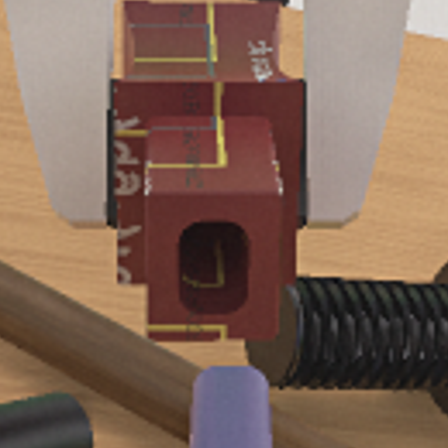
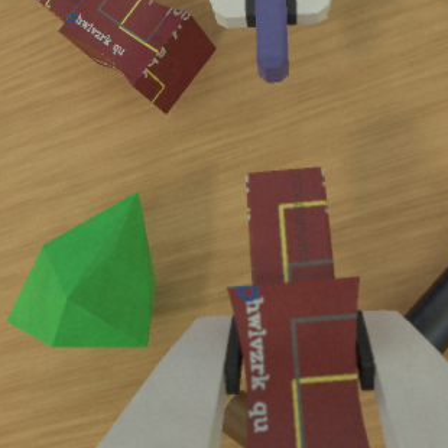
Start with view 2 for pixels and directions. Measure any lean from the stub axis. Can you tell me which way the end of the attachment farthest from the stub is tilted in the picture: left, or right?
Right
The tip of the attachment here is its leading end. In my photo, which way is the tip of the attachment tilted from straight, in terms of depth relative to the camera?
Away from the camera
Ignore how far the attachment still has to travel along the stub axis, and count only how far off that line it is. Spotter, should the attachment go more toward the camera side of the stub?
No
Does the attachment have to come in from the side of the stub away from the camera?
No
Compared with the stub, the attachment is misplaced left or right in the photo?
Right
